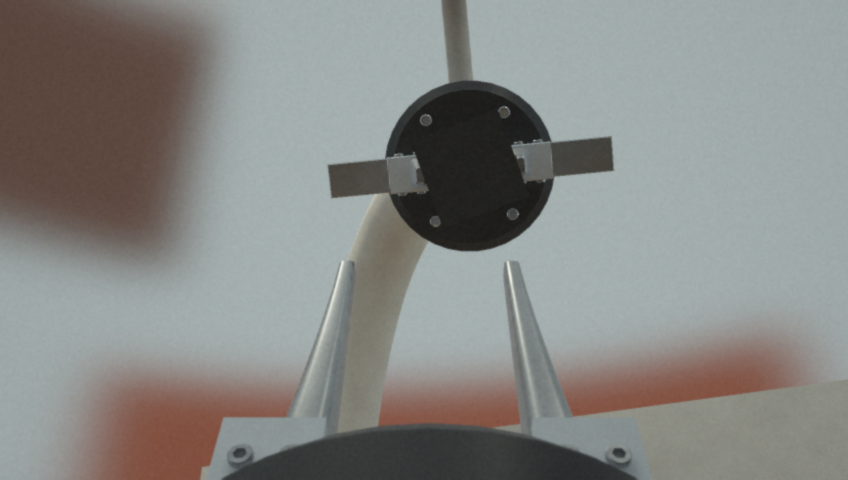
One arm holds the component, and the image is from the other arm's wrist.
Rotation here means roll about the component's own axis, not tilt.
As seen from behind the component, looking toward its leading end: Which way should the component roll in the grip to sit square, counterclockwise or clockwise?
counterclockwise
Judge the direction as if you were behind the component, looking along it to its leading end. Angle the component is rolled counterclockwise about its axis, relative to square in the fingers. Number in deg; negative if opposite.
-15
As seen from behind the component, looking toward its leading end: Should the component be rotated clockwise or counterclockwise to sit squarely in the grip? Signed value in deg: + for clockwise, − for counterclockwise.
-15
